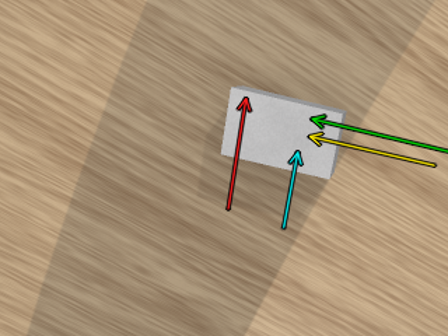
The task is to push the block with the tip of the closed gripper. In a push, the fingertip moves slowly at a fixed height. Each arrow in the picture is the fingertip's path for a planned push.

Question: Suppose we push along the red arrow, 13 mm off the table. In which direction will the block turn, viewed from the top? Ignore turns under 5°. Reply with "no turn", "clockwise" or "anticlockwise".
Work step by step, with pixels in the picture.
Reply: The push goes from [228, 208] to [246, 98].
In the picture, it goes mostly up.
The center of mass is at [285, 131].
The push's line passes left of the center of mass.
Pushing up, left of the center of mass, turns it clockwise.
Answer: clockwise
